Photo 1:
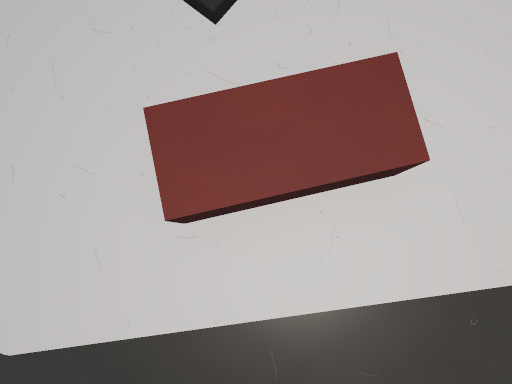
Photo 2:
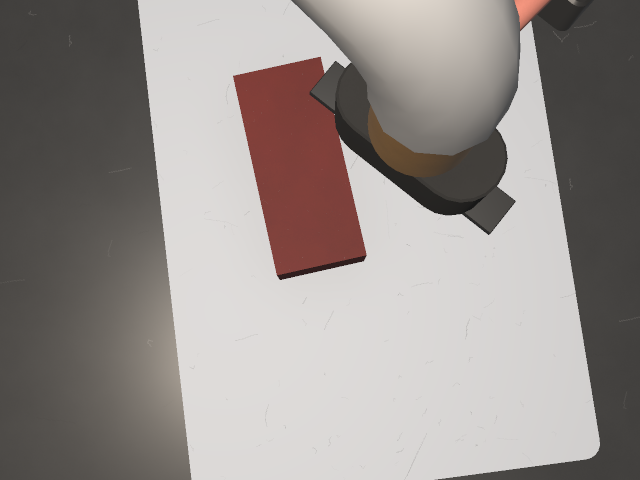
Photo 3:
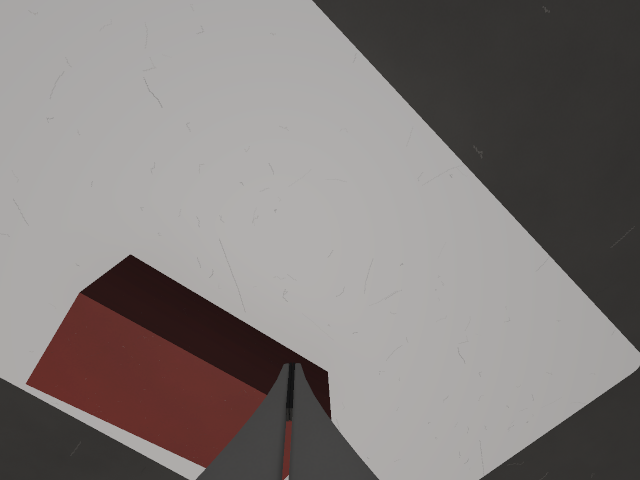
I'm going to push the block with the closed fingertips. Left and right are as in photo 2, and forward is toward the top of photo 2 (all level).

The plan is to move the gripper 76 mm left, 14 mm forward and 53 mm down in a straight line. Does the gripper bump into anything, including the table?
Yes.
